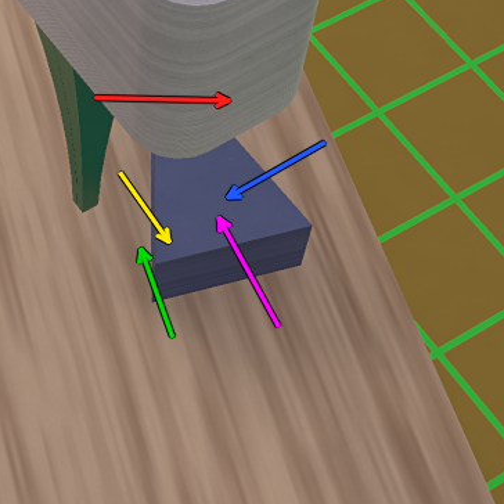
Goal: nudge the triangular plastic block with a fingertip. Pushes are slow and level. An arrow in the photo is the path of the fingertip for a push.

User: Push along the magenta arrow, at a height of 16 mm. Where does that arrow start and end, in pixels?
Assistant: From (278, 325) to (219, 218)

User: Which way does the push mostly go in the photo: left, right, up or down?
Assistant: up

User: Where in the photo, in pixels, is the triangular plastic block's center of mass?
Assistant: (202, 195)

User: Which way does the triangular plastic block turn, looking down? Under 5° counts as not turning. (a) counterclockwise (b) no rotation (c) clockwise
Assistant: b
